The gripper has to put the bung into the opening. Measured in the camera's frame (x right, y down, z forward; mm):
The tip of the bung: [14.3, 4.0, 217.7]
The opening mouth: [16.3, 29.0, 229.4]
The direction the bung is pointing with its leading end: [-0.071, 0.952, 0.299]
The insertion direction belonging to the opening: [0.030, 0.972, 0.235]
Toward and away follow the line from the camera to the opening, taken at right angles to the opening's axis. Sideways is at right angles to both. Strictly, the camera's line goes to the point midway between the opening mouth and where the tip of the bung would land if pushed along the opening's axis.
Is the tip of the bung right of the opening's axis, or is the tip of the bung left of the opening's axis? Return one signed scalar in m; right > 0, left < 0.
-0.001
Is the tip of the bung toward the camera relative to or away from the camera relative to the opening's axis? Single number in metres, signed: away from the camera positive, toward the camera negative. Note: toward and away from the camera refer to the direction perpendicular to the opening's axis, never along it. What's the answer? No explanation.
-0.006
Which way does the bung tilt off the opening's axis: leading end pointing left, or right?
Left
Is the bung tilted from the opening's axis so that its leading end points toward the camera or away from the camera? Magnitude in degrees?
3° away
